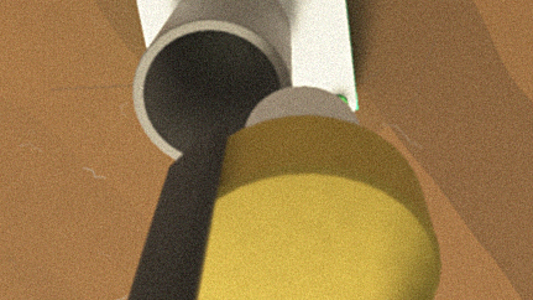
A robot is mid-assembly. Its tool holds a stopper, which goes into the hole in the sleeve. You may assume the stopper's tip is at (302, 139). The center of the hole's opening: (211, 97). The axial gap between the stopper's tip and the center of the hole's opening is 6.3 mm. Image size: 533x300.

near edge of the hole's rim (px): (217, 30)
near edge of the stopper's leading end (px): (310, 86)
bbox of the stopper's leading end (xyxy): [244, 85, 361, 188]
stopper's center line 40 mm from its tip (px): (305, 260)
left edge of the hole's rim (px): (143, 91)
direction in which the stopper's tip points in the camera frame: [0.00, -0.46, 0.89]
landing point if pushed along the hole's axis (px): (302, 127)
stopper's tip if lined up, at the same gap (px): (208, 109)
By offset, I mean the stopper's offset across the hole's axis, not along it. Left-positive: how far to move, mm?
20.3 mm
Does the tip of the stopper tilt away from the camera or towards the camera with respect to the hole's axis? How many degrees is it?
towards, 4°
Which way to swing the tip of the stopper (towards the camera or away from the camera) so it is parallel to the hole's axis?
away
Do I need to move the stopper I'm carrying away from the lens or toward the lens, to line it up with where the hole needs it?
I need to move it toward the lens.
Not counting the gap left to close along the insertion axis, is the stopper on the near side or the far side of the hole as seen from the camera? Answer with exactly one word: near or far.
far
